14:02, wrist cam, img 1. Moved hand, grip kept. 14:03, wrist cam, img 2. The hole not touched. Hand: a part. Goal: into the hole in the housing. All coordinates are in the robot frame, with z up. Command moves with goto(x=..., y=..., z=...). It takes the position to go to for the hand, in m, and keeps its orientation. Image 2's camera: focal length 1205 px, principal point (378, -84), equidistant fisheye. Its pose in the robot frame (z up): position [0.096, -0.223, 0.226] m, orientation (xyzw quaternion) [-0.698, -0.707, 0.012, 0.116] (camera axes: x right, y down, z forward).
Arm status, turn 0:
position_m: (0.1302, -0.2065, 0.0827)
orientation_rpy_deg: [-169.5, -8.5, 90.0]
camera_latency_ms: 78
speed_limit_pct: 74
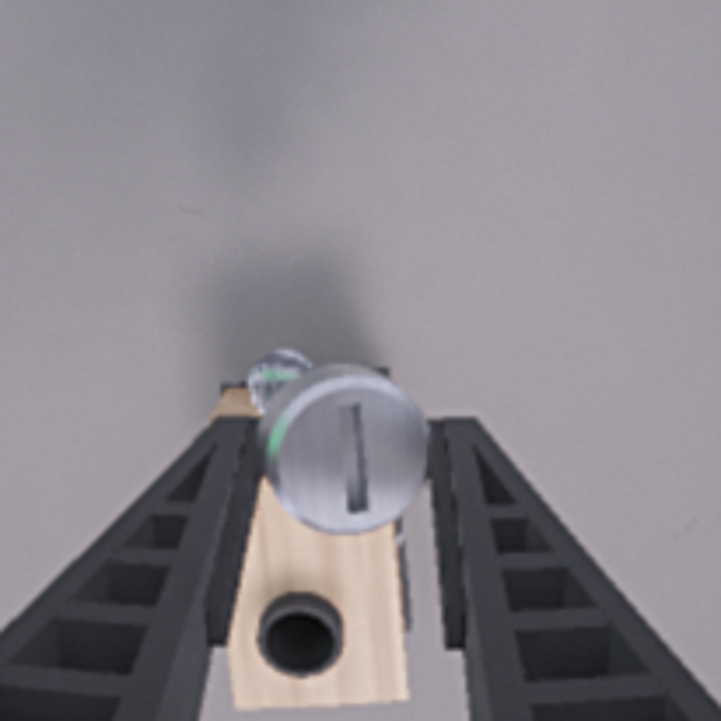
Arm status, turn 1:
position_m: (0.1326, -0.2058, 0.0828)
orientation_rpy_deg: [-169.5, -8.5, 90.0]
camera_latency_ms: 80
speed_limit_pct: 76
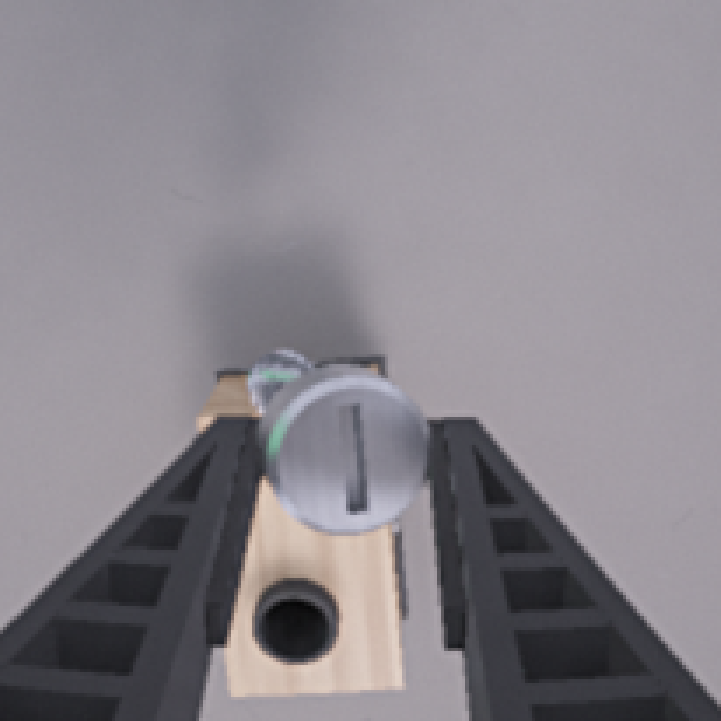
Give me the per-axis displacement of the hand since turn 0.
(0.0024, 0.0007, 0.0001)
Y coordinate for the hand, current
-0.2058
